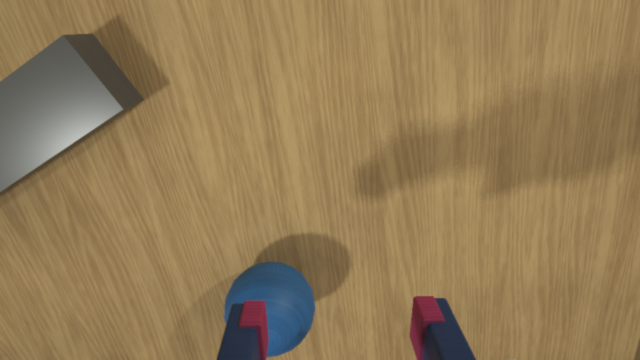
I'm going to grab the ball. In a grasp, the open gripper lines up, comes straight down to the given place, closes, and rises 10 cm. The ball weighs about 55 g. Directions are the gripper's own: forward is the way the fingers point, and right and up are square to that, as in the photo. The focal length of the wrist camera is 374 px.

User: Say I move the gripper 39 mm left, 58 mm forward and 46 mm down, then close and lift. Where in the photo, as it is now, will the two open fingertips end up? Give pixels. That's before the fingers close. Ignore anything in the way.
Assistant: (218, 311) and (319, 309)

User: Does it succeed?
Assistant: Yes

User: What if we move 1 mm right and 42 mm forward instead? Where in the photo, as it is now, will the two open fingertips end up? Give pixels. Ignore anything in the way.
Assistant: (276, 263) and (392, 260)
